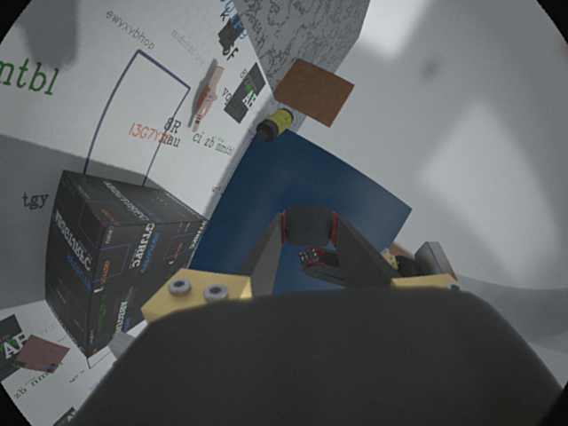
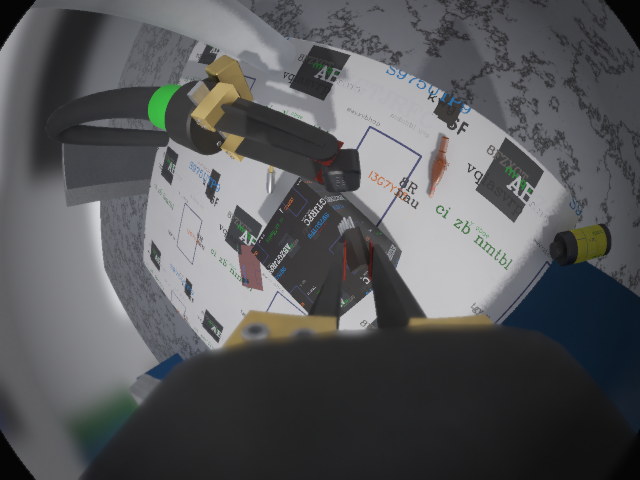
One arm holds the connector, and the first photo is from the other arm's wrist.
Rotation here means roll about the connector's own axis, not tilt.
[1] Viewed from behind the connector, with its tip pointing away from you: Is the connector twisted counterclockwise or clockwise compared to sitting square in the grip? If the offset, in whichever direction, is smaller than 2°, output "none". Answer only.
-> clockwise
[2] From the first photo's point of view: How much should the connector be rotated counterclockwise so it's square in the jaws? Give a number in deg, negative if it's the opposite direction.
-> -20
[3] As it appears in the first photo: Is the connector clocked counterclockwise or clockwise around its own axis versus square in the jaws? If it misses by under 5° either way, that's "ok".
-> counterclockwise
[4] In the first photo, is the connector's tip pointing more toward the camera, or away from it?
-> toward
